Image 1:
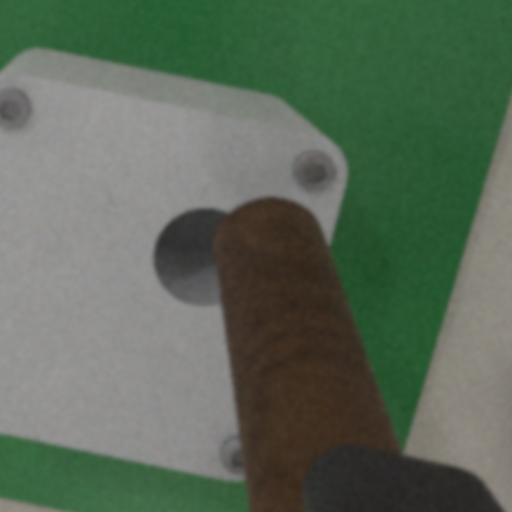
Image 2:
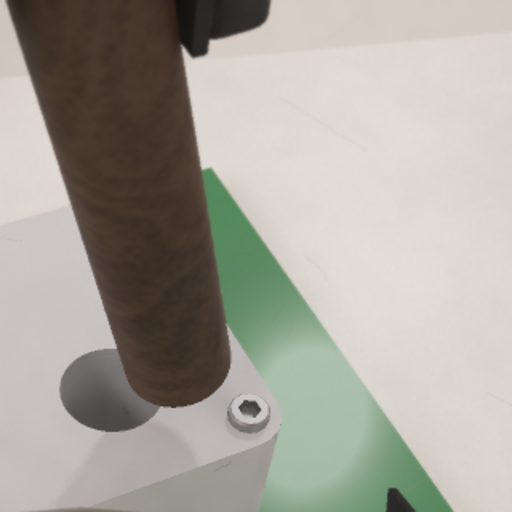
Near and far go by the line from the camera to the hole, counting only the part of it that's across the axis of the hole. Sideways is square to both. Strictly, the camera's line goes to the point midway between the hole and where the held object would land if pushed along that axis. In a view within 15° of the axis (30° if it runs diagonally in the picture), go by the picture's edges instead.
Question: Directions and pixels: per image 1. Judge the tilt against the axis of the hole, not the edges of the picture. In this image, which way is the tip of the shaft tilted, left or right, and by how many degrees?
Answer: Right, 6 degrees
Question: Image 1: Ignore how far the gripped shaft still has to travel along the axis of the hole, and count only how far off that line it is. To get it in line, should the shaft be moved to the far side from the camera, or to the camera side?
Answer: To the far side from the camera, 2 mm.
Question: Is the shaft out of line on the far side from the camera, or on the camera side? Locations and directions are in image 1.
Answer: On the camera side, 2 mm.
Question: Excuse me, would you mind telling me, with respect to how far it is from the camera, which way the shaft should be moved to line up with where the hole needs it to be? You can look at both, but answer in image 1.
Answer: Farther from the camera
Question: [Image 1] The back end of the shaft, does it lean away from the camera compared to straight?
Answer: Yes
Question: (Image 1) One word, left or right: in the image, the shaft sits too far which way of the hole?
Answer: right
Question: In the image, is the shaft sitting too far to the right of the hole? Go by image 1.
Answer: Yes
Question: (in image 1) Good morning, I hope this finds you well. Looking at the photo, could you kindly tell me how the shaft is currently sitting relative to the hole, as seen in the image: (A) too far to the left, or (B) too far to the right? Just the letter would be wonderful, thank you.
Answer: B
